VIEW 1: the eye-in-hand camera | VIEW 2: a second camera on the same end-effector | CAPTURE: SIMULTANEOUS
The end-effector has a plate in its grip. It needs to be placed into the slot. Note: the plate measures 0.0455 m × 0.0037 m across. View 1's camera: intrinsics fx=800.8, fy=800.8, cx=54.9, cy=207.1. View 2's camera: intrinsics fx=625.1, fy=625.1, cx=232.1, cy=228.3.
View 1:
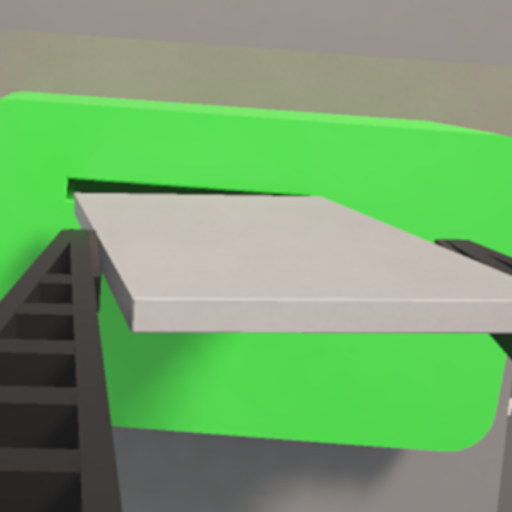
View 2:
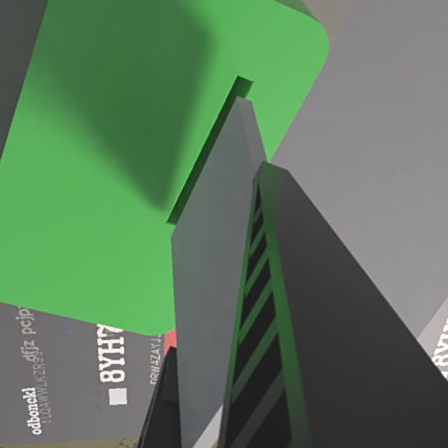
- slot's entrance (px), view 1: (186,198)
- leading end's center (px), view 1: (198,204)
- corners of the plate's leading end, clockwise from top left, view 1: (74,193), (320,196), (319,216), (73,213)
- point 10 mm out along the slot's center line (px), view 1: (194,207)
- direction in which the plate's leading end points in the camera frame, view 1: [-0.07, -0.18, 0.98]
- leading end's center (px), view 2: (207,174)
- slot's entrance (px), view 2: (206,156)
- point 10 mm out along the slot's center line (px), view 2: (210,176)
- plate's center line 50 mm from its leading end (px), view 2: (228,326)
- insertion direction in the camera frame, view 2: [-0.13, -0.59, 0.80]
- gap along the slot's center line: 6.9 mm
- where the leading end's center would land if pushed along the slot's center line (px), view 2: (205,160)
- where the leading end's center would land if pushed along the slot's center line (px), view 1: (192,198)

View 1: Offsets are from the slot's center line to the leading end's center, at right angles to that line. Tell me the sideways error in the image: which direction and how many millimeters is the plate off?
Right, 1.2 mm

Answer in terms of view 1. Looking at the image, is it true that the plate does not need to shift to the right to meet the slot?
Yes

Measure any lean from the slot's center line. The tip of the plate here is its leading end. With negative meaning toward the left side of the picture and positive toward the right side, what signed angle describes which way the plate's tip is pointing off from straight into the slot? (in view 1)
-5°

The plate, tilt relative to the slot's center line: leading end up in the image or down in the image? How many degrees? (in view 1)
0°

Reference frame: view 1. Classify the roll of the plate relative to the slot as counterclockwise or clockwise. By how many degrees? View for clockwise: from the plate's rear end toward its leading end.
counterclockwise, 3°

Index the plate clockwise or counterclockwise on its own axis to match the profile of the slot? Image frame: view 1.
clockwise
